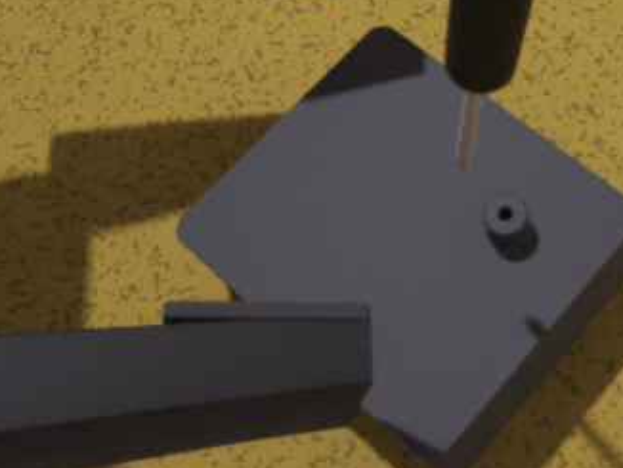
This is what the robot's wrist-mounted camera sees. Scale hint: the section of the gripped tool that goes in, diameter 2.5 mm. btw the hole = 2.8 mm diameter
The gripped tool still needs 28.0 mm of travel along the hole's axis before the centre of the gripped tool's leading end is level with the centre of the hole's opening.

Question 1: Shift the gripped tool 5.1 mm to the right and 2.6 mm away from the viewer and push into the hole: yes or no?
No. Tilt the gripped tool's upper end 9° to the left and 6° away from the viewer, pivoting on its lower end. Then make that move, and push it straight in.
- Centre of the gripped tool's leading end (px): [461, 169]
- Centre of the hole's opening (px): [505, 213]
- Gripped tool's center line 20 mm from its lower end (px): [470, 117]
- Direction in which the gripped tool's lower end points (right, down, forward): [-0.10, 0.36, 0.93]
